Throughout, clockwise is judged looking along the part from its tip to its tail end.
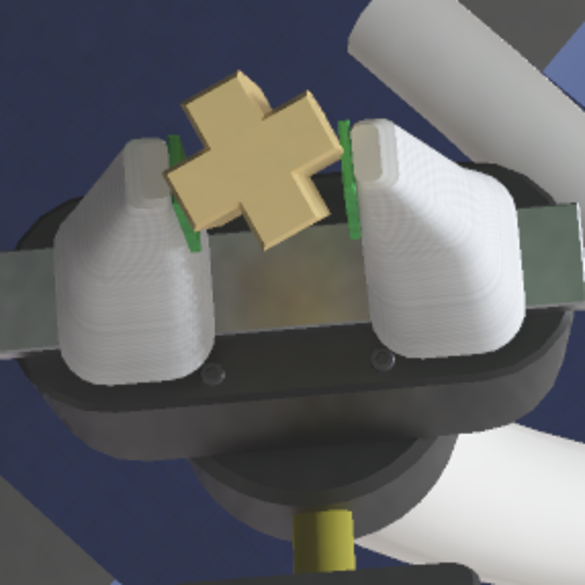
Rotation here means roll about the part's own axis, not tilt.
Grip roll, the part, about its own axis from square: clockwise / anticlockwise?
Anticlockwise
